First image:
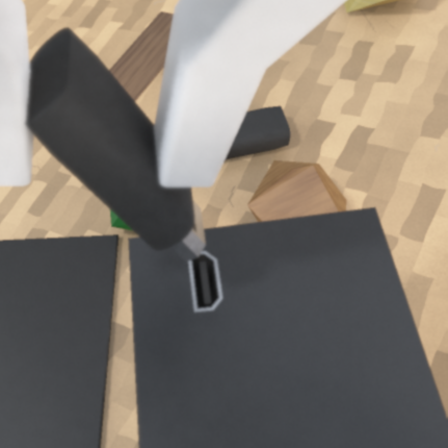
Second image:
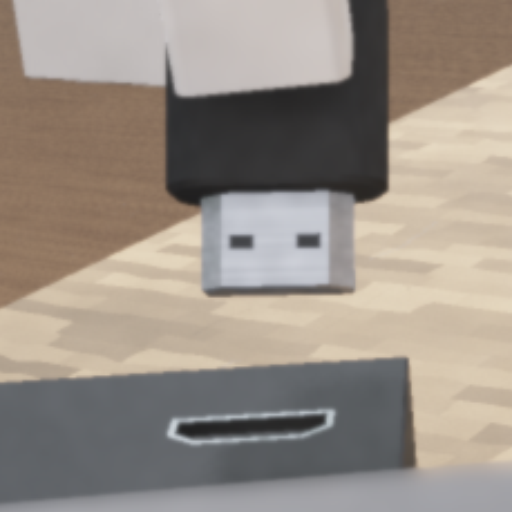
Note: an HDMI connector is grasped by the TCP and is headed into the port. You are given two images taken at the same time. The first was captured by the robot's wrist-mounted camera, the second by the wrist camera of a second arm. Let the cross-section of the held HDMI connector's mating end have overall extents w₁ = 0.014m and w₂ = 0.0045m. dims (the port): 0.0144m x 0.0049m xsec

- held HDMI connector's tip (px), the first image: (193, 231)
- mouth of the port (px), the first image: (205, 280)
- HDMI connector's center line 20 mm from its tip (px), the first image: (138, 172)
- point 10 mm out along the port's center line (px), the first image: (205, 252)
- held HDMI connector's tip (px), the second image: (277, 292)
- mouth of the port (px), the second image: (250, 427)
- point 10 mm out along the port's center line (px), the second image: (238, 328)
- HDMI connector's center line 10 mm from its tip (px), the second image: (277, 184)
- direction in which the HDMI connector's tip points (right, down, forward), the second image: [0.00, 1.00, -0.04]
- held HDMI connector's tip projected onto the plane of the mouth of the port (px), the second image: (290, 417)
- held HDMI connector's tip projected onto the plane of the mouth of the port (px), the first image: (194, 267)
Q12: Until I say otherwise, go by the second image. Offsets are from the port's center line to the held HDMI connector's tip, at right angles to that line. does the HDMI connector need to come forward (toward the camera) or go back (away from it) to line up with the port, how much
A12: forward, 1.5 mm
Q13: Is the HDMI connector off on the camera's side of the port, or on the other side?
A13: the other side
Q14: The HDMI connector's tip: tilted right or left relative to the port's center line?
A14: left
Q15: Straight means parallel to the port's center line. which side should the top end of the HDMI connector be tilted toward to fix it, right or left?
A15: left
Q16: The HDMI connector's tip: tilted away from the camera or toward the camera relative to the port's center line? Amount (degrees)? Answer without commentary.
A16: 28 degrees toward
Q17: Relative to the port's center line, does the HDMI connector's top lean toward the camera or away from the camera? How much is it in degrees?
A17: 28 degrees away
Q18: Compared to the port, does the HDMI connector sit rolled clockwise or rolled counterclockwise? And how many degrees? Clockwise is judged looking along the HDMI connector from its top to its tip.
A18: 0 degrees
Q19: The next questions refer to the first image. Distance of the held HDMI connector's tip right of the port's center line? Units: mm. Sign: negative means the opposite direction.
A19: -2.3
